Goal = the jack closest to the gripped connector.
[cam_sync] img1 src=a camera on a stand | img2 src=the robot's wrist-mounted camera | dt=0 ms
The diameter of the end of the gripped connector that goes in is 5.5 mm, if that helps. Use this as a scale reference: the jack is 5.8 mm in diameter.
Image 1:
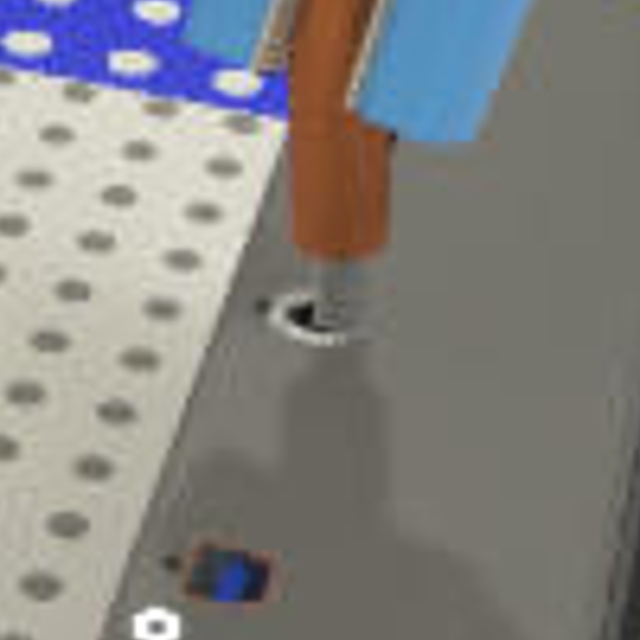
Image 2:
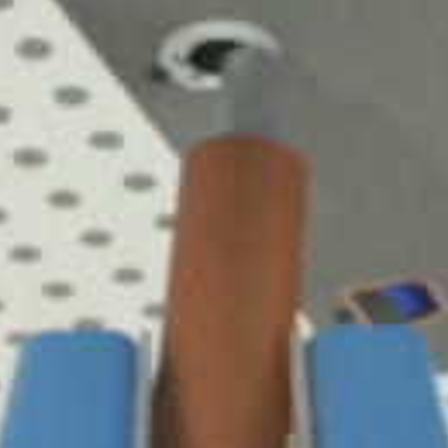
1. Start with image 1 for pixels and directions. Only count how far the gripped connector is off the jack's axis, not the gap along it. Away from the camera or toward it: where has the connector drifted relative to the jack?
Toward it

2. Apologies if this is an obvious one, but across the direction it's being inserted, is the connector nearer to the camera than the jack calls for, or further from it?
nearer

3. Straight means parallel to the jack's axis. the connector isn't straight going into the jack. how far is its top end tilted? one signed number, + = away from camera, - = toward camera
+3°

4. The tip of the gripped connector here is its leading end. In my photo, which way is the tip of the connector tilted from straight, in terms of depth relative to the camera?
Toward the camera

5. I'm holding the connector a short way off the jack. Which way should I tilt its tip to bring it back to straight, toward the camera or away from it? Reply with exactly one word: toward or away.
away

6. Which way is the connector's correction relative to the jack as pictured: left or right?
Left

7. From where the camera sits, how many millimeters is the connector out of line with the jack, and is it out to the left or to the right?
2.6 mm, to the right

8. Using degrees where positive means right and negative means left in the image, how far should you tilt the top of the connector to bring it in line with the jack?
5°
